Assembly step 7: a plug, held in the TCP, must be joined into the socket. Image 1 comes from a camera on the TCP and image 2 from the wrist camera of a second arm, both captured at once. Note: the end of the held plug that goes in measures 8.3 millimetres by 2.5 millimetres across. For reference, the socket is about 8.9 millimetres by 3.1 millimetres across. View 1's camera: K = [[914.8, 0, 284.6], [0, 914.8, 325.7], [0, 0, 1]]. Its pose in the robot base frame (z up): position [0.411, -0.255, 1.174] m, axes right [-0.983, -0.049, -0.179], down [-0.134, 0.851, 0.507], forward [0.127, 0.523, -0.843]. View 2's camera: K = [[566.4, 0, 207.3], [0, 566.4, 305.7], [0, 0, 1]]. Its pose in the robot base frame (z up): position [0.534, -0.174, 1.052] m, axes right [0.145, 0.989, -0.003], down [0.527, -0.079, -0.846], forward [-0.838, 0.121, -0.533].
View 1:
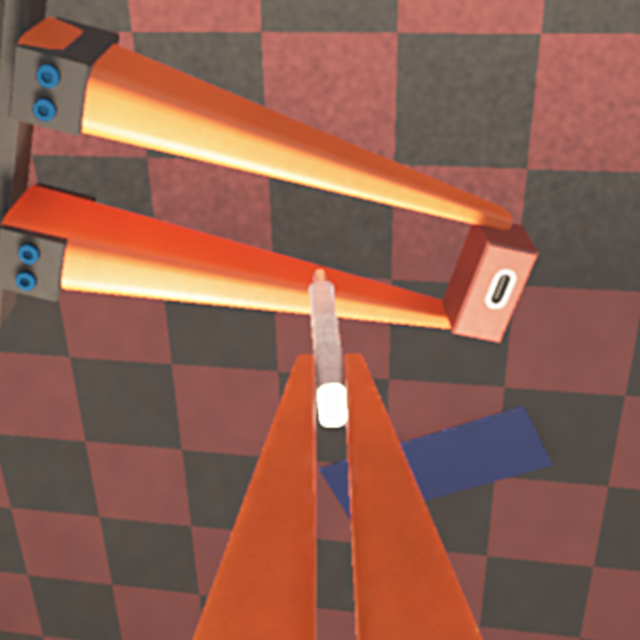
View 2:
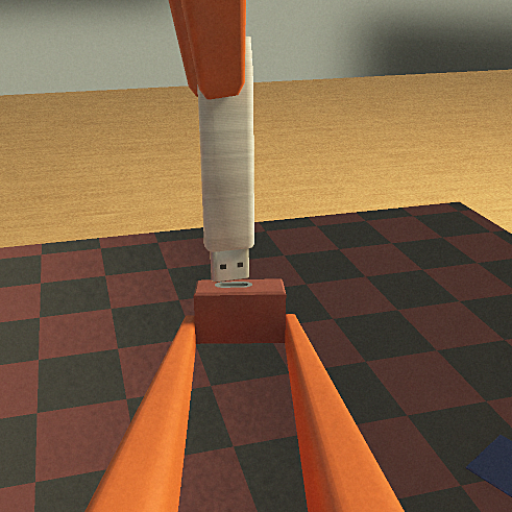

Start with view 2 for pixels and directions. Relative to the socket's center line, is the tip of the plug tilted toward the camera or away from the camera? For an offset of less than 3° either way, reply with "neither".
neither
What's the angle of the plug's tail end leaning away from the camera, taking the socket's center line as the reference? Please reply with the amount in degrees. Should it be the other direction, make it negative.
-1
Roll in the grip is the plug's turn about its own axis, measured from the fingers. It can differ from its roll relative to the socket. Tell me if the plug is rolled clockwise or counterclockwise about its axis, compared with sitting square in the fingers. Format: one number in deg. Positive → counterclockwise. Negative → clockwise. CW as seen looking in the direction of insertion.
+2
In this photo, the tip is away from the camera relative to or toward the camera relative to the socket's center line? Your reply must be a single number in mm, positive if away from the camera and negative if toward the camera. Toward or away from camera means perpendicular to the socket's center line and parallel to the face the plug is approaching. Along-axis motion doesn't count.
-48.0
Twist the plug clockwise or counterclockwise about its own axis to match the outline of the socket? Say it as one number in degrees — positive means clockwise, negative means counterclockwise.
+18
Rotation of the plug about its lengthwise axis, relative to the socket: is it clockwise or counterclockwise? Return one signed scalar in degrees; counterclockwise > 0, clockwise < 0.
+18
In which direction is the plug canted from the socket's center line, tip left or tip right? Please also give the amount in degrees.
0°
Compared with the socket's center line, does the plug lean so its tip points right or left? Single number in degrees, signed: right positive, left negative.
0
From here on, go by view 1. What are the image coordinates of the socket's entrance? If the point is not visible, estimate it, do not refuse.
(500, 289)
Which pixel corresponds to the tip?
(320, 285)
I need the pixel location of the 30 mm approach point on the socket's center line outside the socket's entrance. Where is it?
(531, 355)
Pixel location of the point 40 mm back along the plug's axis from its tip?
(330, 385)
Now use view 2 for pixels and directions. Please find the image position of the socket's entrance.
(233, 284)
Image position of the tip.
(230, 279)
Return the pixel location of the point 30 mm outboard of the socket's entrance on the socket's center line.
(231, 184)
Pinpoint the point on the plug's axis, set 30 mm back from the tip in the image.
(226, 131)
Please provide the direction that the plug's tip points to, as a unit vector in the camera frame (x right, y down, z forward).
[0.04, 0.93, 0.36]
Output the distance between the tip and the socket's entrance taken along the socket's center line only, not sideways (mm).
17.1 mm
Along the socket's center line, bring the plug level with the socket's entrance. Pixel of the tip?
(231, 352)
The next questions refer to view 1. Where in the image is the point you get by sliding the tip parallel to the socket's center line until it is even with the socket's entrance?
(316, 250)
